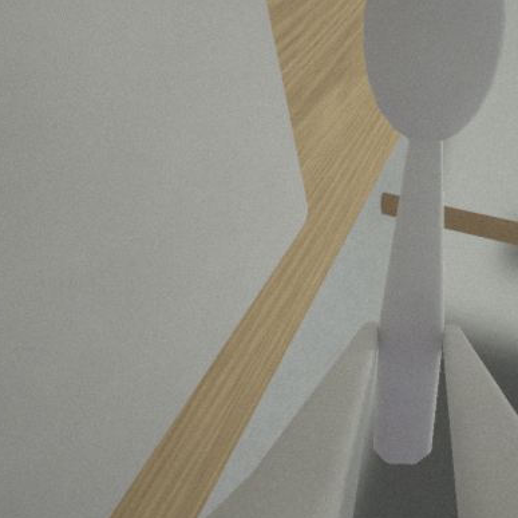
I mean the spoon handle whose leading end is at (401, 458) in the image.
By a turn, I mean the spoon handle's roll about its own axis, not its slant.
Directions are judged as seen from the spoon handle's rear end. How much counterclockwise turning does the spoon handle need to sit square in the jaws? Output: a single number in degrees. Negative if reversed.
-4
